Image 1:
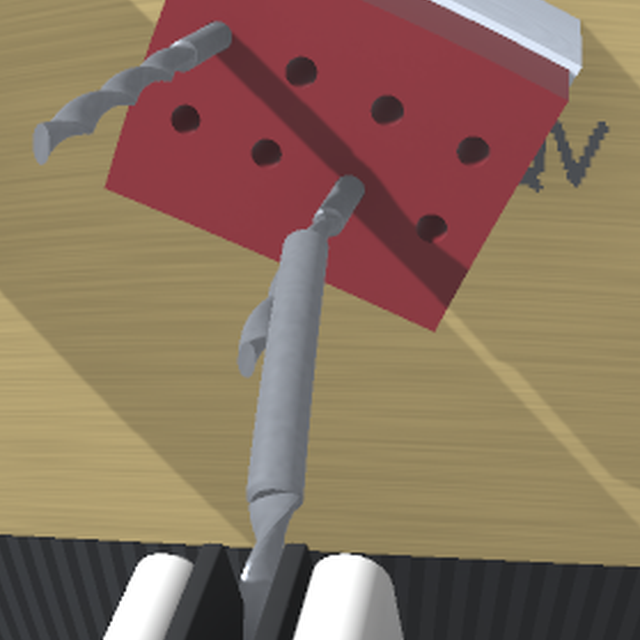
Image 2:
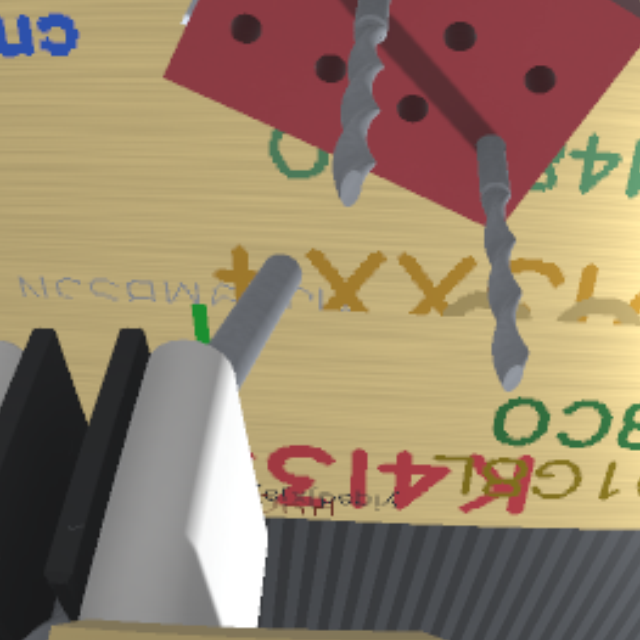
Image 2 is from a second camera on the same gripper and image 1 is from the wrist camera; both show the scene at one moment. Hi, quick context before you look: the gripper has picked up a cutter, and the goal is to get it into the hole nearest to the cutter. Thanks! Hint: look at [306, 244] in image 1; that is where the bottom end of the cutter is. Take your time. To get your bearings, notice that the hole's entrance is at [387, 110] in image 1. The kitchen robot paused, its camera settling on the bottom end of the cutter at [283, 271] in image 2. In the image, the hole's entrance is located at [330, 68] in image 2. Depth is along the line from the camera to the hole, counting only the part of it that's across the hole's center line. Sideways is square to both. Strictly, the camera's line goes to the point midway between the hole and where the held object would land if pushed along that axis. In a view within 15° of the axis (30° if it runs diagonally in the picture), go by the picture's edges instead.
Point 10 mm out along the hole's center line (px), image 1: [371, 132]
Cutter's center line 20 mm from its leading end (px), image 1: [282, 423]
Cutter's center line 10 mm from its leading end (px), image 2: [254, 316]
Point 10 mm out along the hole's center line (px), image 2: [323, 104]
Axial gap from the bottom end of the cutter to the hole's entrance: 43.3 mm
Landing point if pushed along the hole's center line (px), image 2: [323, 66]
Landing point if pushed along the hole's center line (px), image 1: [394, 113]
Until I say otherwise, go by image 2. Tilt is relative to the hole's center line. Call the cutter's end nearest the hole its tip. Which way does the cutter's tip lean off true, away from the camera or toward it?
Away
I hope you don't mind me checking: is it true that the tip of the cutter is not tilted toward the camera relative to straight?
Yes
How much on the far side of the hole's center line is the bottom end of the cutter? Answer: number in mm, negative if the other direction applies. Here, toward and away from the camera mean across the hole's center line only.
-0.1
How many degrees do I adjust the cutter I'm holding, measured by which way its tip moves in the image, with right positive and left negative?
-10°
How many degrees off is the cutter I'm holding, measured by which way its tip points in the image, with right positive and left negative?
10°
